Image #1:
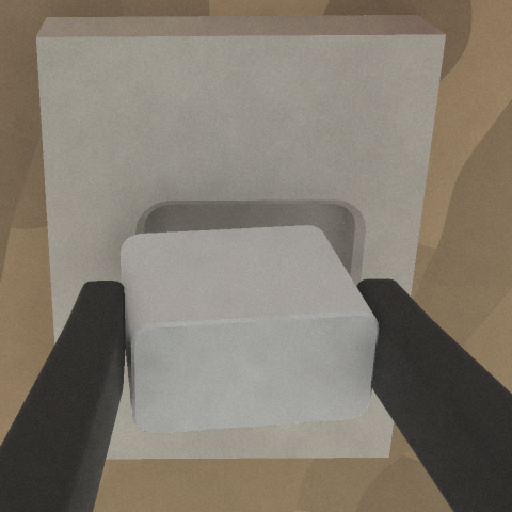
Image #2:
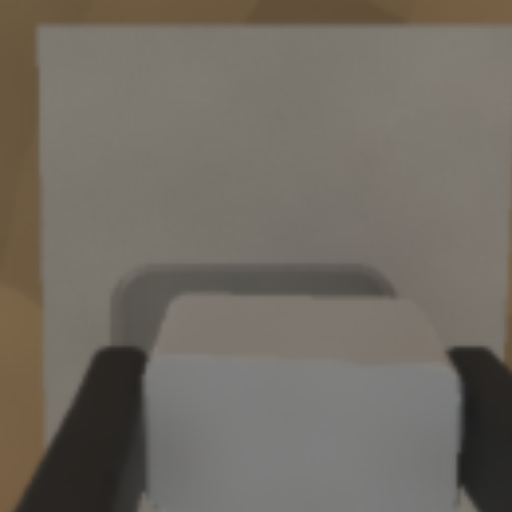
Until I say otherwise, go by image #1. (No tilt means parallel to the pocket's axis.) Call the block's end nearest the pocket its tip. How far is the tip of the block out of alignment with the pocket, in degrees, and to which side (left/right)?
5 degrees, left
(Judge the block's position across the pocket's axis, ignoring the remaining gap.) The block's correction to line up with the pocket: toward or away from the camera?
Away
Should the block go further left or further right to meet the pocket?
right
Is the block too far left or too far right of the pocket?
left
